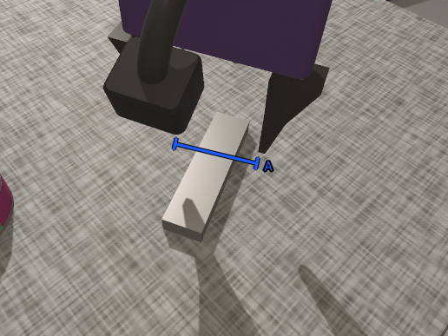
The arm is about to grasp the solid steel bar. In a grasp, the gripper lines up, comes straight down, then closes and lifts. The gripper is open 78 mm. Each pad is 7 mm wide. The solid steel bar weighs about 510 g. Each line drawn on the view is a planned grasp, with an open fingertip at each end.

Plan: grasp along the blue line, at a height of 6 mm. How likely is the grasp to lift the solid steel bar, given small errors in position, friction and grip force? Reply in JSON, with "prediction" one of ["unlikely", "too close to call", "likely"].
{"prediction": "likely"}
